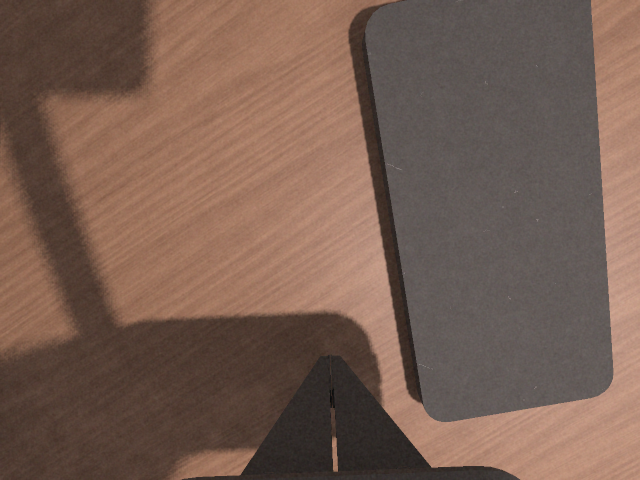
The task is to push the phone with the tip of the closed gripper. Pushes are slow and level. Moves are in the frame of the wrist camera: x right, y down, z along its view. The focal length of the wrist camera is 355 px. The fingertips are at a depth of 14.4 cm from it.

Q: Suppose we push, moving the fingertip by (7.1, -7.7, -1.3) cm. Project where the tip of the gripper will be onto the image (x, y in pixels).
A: (524, 168)

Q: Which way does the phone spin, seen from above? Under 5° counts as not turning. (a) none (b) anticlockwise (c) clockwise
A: a

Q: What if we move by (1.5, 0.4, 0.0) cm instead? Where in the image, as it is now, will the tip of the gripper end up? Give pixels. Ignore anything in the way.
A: (367, 372)

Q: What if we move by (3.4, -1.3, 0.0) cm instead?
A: (413, 330)
